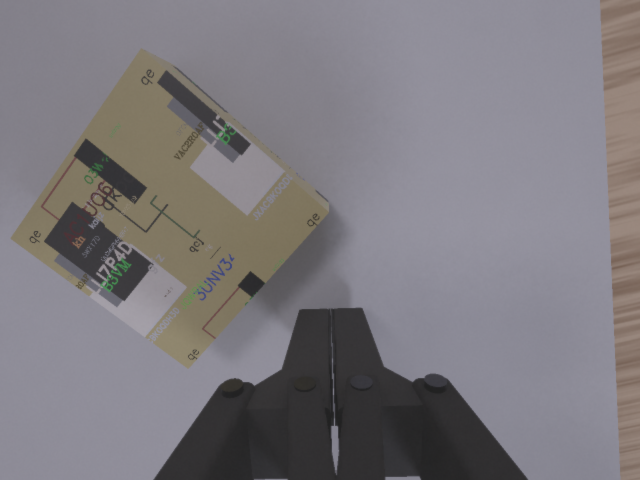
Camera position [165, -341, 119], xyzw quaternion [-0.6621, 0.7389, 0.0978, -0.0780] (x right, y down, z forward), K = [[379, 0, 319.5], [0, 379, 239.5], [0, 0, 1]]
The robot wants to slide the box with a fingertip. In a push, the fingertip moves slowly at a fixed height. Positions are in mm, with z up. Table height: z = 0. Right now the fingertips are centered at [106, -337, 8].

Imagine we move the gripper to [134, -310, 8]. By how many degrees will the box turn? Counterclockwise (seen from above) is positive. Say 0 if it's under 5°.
0

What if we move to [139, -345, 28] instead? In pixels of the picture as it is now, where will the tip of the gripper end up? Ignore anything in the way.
[352, 246]

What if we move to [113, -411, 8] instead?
[568, 288]
